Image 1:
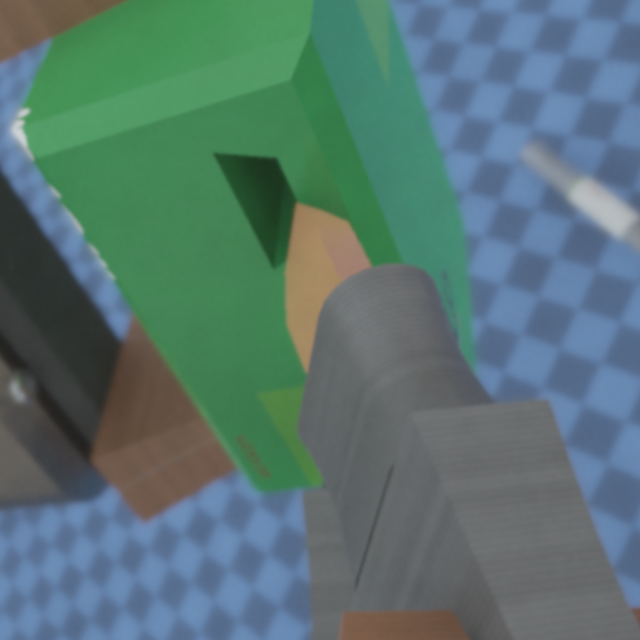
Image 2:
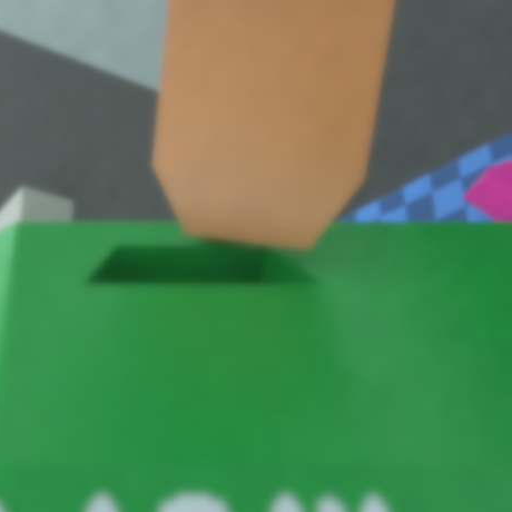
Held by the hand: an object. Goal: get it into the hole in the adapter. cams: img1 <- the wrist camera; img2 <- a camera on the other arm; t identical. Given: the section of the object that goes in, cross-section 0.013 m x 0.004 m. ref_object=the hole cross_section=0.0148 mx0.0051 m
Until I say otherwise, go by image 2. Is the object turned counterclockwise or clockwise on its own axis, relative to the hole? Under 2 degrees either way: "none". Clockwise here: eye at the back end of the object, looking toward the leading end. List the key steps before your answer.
Across its leading end, its midline runs from [192, 233] to [310, 247]
Matched to the hole, that would run from [190, 236] to [307, 243]
So it's rolled about 28° clockwise
Final answer: Clockwise

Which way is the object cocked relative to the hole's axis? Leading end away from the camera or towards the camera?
Towards

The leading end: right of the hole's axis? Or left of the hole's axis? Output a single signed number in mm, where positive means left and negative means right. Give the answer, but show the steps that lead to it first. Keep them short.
Leading end at [249, 239], hole at [197, 264]
Gap along the axis ≈ 0.8 mm
Pushed straight in, it lands at [247, 250]
Its miss has a component of 47.4 px right
Scale that way ≈ 15.59 px/mm
Offset = 47.4 / 15.59 = 3.0 mm
Final answer: -3.0

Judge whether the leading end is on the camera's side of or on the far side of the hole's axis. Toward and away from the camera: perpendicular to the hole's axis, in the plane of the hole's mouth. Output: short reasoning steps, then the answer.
Image 2: leading end at [249, 239], hole at [197, 264]
Image 1: leading end at [303, 237], hole at [270, 207]
Let g be the gap along the axis, d the offset away from image 2's camera, and s the offset to the right in image 2
s ≈ 3.0 mm
In image 2 it looks 1.9 mm out along the axis: 0.88 g + 0.47 d - 0.02 s = 1.9
In image 1 it looks 3.3 mm across the axis (right is positive): 0.98 d + 0.22 s = 3.3
Solving: g = 0.8 mm, d = 2.7 mm
Final answer: Far side
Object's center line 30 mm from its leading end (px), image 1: [427, 503]
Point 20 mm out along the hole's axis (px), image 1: [248, 378]
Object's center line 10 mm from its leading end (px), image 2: [270, 79]
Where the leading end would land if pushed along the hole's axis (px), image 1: [304, 231]
